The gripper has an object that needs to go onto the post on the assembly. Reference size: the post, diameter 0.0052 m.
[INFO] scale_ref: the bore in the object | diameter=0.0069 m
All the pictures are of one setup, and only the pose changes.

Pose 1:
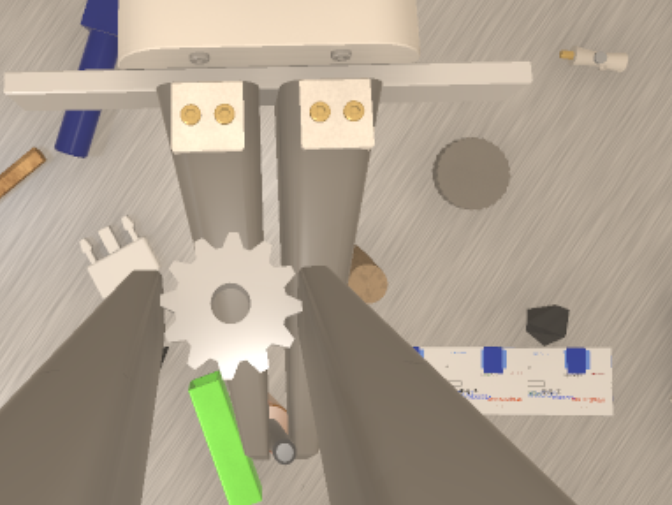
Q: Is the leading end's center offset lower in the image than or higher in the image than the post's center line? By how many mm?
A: 28 mm higher

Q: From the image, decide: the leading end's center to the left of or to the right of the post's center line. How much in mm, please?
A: 12 mm left

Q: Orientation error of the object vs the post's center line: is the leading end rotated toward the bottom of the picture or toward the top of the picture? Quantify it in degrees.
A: 0°

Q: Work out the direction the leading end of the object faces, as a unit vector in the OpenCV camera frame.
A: [0.00, 0.30, 0.95]

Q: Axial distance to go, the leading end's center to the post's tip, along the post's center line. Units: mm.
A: Unclear when looking along the axis: roughly 26 to 43 mm. A side view would settle it.

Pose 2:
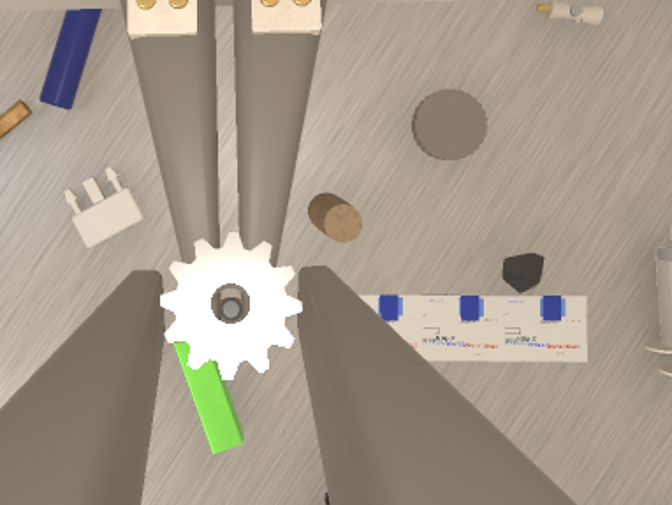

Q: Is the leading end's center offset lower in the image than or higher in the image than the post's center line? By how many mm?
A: 1 mm lower

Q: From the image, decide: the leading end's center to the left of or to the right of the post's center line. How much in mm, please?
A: 0 mm

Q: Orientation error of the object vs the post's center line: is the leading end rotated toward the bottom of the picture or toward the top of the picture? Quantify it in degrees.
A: 0°

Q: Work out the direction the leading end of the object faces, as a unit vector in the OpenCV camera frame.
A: [0.00, 0.30, 0.95]

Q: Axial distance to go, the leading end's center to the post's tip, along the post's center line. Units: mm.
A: Unclear when looking along the axis: roughly 25 to 41 mm. A side view would settle it.
